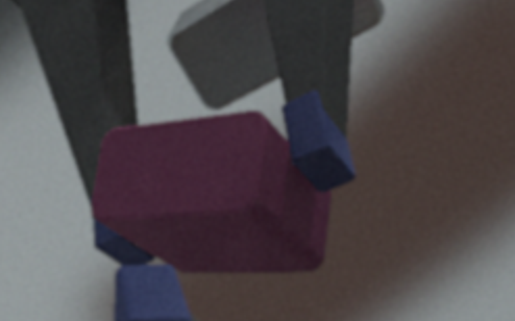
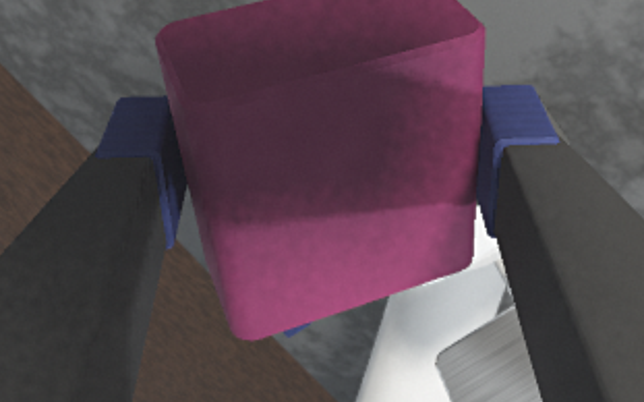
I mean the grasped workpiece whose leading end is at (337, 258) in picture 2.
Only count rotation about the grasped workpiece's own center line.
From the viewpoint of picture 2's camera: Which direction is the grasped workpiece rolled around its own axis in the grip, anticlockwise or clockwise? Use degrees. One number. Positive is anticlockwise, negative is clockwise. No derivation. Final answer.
+19
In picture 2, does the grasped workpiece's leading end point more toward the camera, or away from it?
away
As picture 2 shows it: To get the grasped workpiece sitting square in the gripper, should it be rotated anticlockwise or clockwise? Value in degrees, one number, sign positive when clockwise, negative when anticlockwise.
+19
